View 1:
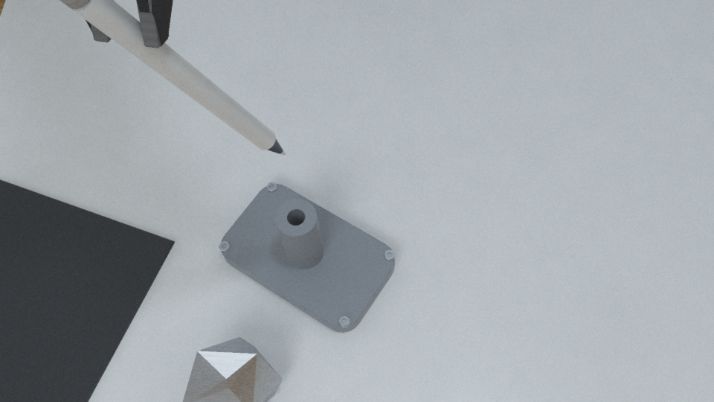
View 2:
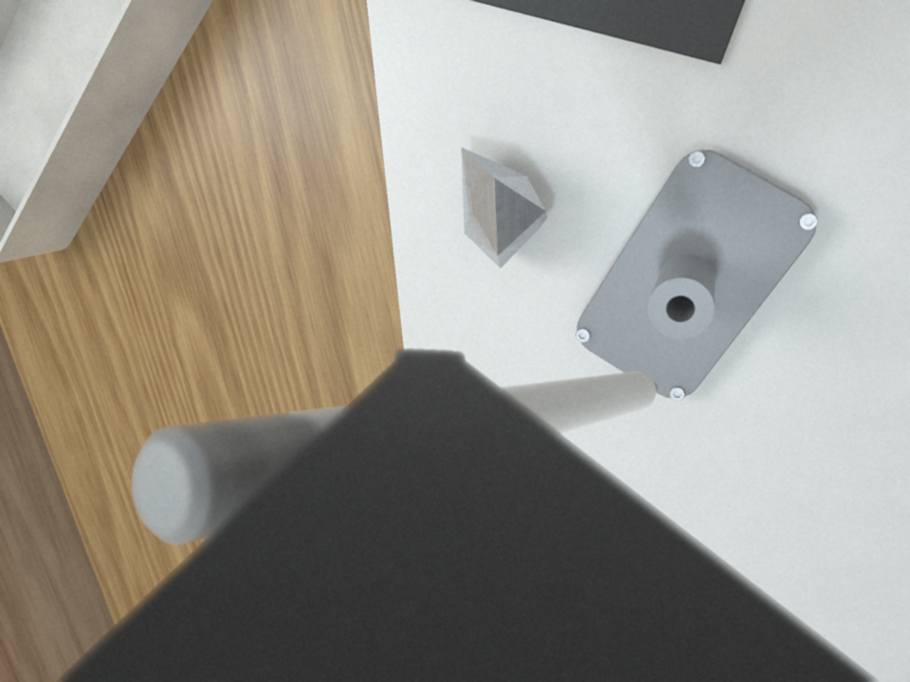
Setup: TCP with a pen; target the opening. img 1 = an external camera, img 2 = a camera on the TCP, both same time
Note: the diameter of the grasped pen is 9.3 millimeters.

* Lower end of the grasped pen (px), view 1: (284, 154)
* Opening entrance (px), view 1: (296, 217)
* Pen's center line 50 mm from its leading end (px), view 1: (229, 111)
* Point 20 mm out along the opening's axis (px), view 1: (291, 200)
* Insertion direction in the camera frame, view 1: [0.04, 0.46, 0.88]
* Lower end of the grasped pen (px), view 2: (657, 386)
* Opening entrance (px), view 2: (680, 308)
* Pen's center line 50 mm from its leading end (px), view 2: (591, 399)
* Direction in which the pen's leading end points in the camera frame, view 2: [0.52, 0.00, 0.85]
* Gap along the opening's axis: 68.4 mm
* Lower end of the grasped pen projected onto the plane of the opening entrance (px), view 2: (673, 317)
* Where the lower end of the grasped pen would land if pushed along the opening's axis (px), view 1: (301, 221)
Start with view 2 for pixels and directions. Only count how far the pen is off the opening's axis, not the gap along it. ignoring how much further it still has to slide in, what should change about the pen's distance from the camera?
make it closer
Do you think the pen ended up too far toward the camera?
No
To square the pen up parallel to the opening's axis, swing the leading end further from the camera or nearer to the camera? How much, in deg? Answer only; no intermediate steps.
Nearer, 15°
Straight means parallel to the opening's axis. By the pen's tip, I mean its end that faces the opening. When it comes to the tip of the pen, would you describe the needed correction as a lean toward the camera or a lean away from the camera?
Toward
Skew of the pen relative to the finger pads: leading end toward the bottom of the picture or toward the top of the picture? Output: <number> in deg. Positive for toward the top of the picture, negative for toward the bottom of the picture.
-15
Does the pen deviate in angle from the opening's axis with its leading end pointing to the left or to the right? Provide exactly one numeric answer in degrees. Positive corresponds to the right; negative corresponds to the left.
+13
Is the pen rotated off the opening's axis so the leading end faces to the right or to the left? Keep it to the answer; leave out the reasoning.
Right
